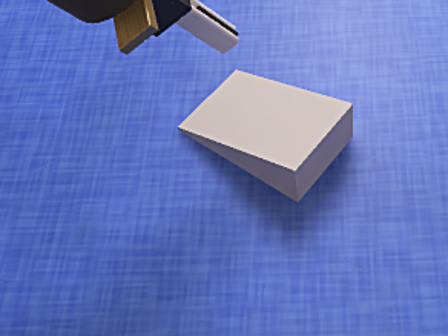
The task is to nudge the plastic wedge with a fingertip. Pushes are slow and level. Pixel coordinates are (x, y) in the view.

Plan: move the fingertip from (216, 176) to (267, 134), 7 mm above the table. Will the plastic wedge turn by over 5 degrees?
Yes.
